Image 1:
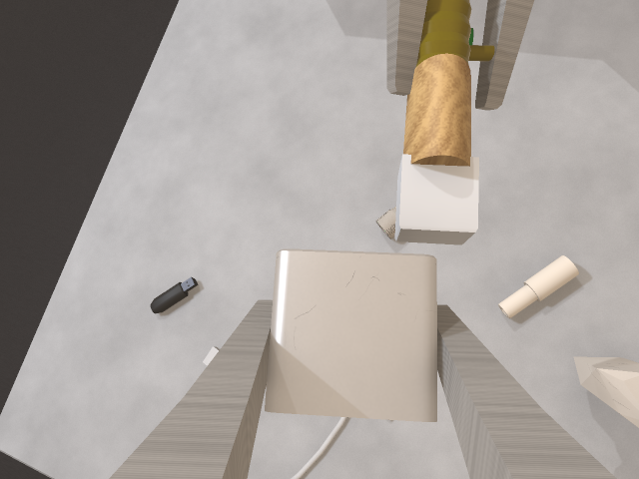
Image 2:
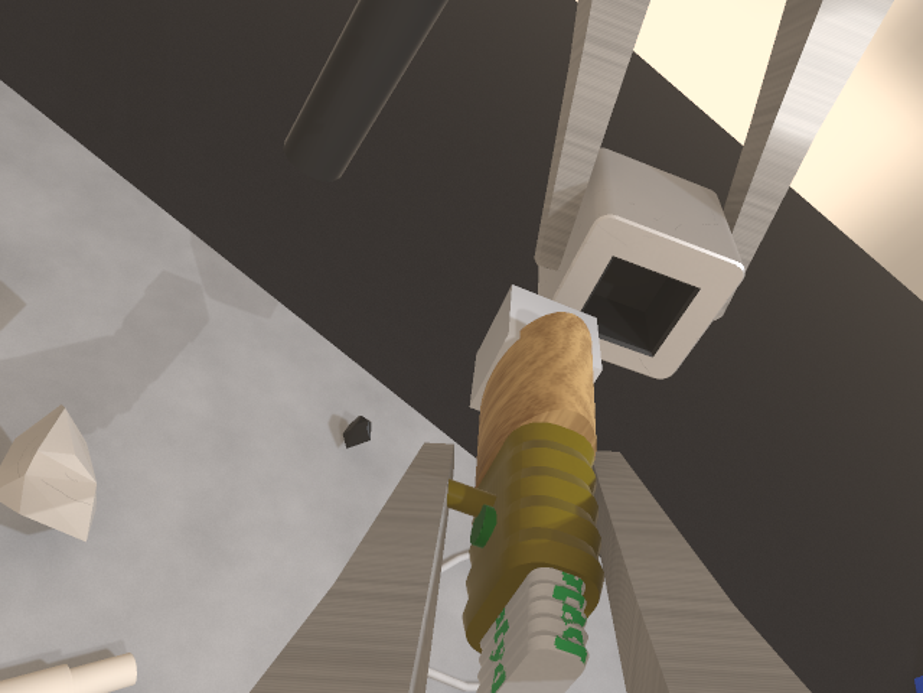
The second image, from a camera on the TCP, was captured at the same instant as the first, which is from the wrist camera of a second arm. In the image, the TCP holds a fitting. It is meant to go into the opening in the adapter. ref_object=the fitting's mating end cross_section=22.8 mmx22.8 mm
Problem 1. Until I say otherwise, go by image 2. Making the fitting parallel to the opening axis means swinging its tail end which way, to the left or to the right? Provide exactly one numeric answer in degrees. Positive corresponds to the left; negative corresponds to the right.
1
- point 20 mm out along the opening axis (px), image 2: [640, 356]
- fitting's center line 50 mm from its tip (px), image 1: [438, 89]
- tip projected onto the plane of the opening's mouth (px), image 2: [535, 305]
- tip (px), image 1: [433, 237]
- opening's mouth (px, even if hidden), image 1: [355, 268]
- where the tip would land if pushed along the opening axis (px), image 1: [433, 277]
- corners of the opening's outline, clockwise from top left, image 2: [614, 259], [696, 290], [651, 354], [574, 327]
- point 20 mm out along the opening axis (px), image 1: [357, 203]
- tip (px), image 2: [535, 334]

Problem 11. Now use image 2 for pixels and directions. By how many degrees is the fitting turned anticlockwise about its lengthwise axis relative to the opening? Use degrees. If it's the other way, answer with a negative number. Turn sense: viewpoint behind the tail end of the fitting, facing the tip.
-1

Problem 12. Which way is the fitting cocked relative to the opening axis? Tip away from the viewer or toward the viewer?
away
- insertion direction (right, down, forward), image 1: [-0.05, 0.97, -0.24]

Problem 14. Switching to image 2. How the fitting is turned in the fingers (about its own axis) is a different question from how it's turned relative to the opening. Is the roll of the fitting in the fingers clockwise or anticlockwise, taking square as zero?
clockwise

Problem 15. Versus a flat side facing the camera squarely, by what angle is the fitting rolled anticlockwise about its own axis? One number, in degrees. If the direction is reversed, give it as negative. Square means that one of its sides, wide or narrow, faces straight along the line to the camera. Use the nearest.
-24
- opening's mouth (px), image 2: [633, 309]
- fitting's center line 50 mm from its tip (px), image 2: [532, 471]
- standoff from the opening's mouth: 12.7 mm
